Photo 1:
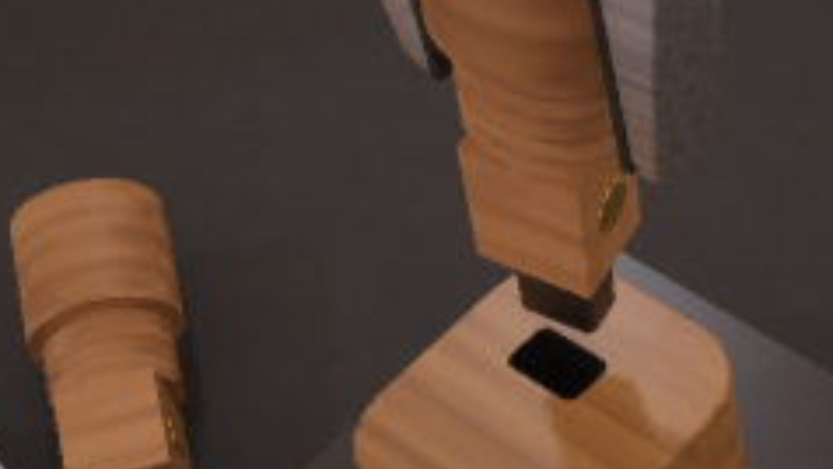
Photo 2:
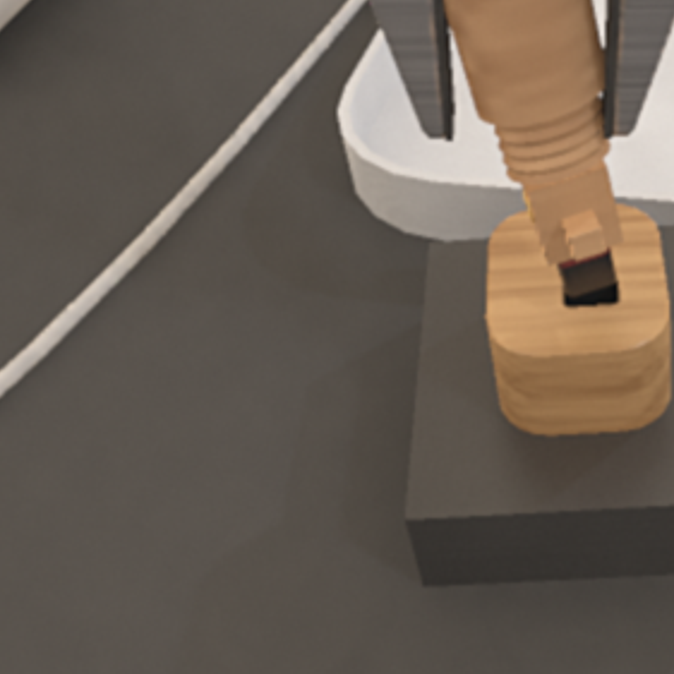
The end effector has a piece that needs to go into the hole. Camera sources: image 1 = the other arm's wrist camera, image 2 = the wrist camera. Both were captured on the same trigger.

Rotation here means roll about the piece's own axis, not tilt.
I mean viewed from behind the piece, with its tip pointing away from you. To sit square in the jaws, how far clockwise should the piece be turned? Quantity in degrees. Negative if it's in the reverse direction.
14
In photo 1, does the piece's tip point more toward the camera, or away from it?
Away
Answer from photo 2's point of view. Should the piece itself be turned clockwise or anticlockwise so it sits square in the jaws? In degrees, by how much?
14° clockwise
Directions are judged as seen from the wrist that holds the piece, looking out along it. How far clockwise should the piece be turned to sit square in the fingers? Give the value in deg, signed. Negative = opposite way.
14
